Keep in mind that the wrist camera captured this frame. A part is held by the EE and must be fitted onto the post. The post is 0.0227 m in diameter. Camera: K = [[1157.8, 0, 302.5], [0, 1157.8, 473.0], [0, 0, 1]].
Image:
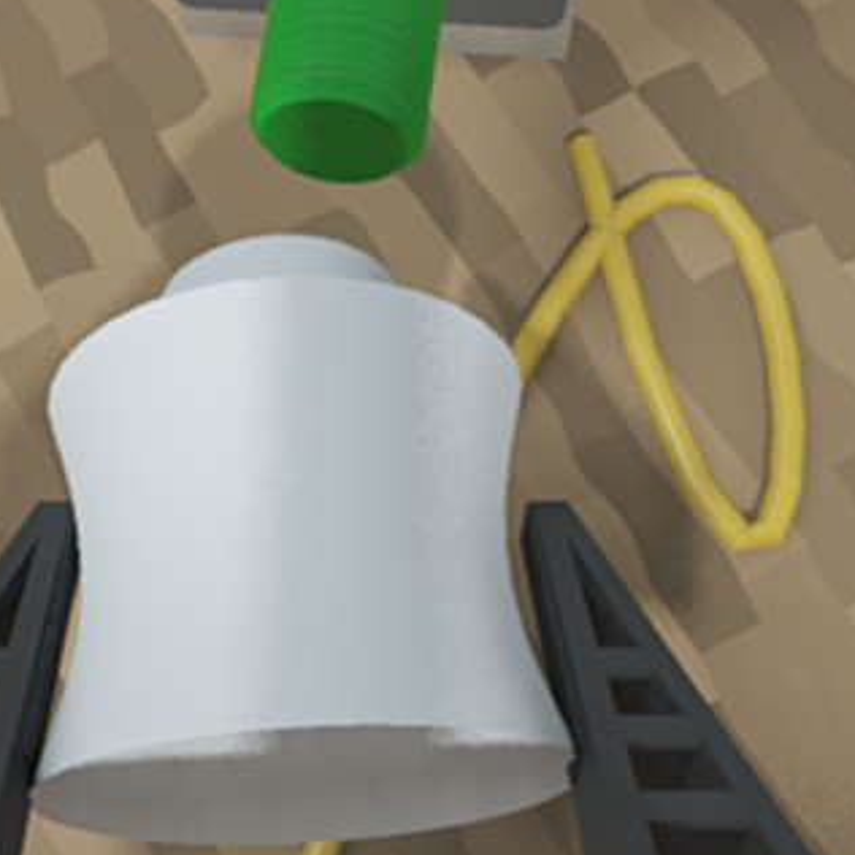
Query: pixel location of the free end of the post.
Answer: (334, 144)
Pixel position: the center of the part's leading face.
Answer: (280, 309)
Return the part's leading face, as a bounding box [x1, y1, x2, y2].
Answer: [160, 233, 399, 373]
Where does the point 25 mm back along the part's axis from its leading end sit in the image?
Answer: (291, 502)
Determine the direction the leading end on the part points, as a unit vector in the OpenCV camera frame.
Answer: [-0.05, -0.89, 0.45]
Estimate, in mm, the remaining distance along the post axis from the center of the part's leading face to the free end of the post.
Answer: 25.0 mm
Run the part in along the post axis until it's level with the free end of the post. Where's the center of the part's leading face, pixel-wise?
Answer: (312, 125)
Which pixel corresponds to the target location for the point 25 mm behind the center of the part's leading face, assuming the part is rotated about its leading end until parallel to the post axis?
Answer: (245, 514)
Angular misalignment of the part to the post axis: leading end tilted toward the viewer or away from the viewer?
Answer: away
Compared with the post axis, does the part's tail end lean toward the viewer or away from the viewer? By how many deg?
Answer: 12° toward
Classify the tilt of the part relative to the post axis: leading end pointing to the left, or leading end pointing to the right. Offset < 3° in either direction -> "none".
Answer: left
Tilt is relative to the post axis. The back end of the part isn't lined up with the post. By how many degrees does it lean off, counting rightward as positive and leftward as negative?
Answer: +11°
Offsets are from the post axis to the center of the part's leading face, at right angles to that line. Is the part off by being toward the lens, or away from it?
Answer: Toward the lens, 3.2 mm.
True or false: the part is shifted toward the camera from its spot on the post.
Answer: True
